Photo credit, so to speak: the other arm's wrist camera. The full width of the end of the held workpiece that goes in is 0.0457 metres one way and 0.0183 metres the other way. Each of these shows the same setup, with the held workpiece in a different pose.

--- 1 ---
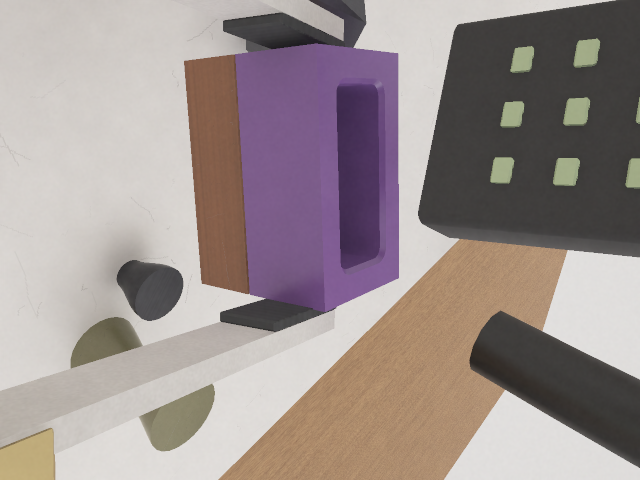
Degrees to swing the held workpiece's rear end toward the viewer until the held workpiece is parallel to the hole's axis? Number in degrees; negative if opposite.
-1
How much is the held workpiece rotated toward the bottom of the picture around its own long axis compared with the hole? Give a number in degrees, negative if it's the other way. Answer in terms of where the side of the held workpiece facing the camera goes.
-23
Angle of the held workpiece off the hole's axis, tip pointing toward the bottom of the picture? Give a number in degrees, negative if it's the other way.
1
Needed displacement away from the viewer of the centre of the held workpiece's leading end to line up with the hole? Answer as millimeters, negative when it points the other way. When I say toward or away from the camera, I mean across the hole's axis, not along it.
0.4
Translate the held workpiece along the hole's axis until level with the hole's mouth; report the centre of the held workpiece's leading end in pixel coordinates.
[363, 134]

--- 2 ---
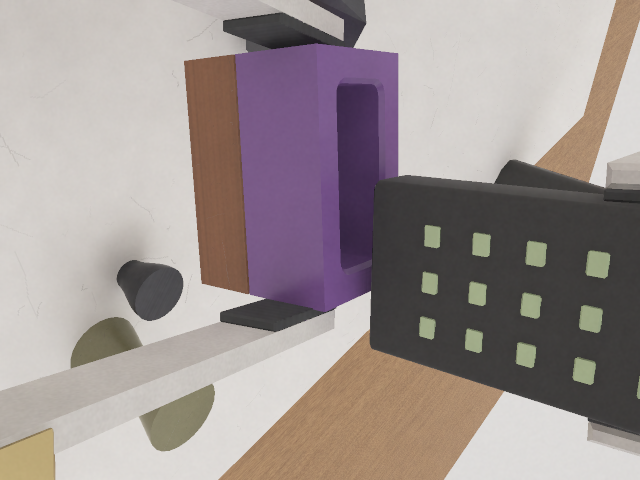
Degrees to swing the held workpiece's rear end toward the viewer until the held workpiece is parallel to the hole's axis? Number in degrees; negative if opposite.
1
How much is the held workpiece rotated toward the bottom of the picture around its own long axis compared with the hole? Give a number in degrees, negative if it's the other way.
0
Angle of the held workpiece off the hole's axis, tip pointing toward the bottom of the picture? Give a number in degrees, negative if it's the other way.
-3
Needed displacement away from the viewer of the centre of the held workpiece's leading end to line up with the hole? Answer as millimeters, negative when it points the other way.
-10.8
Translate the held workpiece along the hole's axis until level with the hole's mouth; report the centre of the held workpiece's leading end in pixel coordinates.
[376, 260]

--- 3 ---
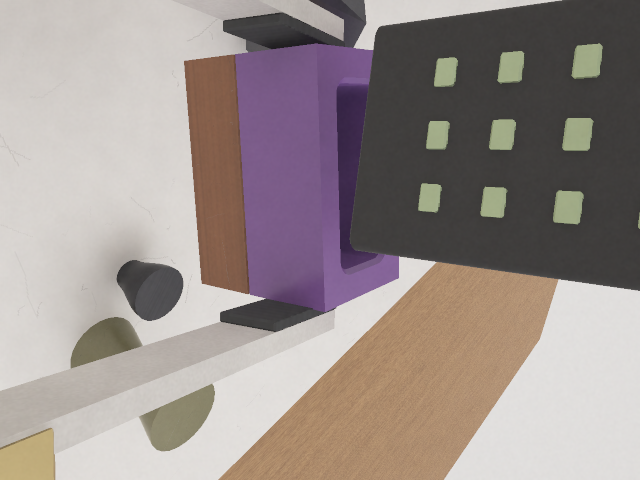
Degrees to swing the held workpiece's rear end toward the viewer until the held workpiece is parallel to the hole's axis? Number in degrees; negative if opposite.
0
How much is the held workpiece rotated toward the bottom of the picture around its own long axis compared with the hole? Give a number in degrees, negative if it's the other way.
-15
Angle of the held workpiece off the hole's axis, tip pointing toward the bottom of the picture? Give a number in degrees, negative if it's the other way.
0
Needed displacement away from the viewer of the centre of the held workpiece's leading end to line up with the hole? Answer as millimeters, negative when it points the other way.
17.8
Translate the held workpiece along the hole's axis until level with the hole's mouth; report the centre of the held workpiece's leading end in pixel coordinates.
[321, 144]

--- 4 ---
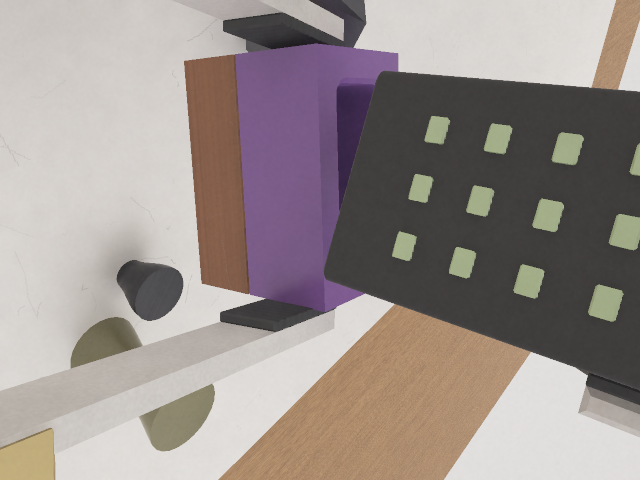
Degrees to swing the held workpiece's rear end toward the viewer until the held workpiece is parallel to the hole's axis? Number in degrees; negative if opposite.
1
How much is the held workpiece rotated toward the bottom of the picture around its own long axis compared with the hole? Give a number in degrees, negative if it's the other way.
-19
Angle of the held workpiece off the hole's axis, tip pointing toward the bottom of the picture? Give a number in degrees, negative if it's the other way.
-8
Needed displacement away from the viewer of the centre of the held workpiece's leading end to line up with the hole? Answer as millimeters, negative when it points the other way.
16.3
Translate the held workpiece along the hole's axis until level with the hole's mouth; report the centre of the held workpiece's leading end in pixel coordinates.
[324, 180]

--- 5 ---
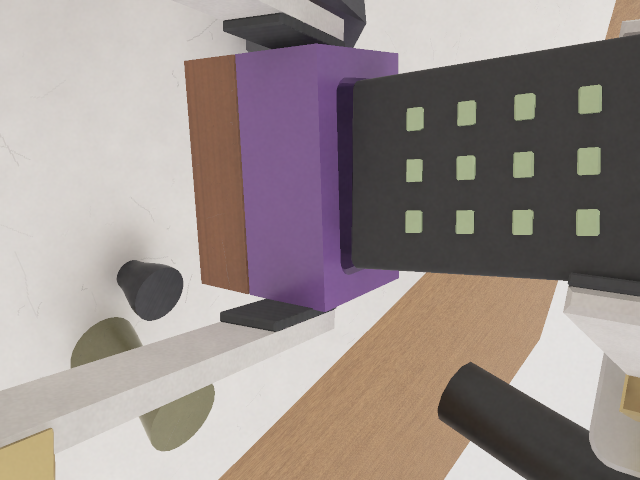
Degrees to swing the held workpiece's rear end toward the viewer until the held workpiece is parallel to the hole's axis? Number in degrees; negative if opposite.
2
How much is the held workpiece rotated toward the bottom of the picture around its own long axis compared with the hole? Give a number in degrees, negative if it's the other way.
-10
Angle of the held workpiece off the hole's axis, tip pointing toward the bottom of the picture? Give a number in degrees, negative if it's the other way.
5
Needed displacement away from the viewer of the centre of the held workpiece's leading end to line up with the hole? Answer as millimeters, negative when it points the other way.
0.0
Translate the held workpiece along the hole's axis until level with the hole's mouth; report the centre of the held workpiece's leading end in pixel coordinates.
[363, 176]

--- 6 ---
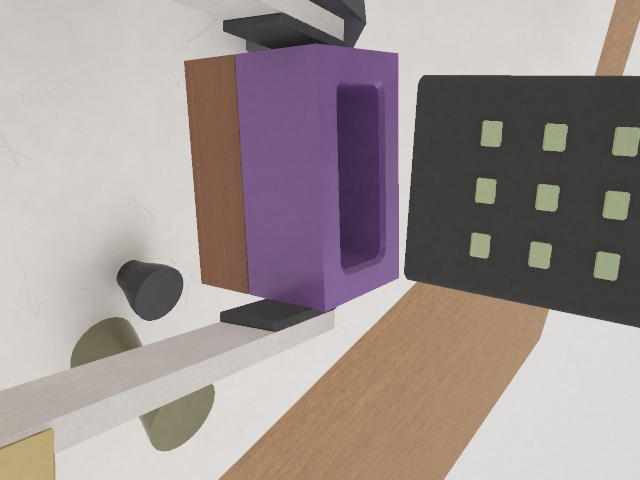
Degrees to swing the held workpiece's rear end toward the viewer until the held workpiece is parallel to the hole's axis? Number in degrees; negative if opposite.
6
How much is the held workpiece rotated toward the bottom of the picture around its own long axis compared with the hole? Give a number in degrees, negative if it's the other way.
-2
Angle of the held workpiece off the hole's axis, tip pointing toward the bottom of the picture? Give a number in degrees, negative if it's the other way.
-3
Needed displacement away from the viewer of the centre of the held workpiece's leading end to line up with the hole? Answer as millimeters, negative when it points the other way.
2.6
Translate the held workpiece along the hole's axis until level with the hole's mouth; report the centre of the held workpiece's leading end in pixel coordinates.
[357, 175]
